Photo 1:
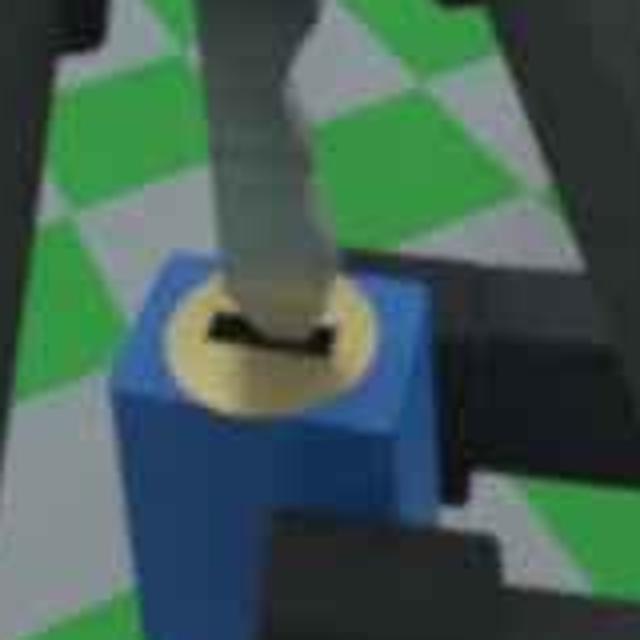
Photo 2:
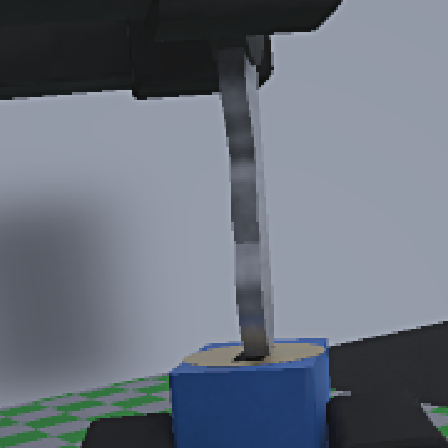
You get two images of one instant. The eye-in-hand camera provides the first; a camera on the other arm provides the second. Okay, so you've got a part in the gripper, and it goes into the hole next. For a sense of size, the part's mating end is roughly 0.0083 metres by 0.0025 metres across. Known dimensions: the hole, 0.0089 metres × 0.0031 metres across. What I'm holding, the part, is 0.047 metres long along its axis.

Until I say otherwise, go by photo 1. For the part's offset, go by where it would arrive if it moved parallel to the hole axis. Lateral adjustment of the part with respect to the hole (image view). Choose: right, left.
Left
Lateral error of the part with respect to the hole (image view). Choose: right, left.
Right
